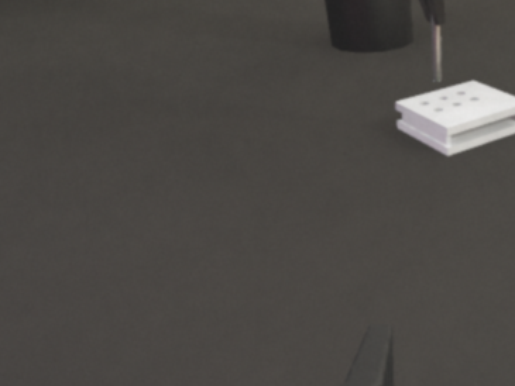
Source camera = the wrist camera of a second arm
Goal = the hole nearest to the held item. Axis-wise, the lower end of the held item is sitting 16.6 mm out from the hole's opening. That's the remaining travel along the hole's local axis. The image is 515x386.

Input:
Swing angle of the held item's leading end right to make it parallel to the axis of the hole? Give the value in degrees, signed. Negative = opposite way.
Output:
0
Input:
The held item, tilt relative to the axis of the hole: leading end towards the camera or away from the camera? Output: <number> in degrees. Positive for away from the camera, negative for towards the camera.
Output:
0
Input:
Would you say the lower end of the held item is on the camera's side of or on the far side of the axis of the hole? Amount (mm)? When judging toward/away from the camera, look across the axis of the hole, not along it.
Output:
Can't tell exactly from this view: somewhere between 3.0 mm to the camera's side and 8.0 mm to the far side. I'd look again from closer, or from another side.
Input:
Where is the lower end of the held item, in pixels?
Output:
(437, 80)
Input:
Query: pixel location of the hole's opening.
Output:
(437, 109)
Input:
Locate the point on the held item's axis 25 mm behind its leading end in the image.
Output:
(435, 32)
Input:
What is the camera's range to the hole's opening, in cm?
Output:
33.7 cm
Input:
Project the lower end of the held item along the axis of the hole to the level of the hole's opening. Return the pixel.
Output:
(438, 110)
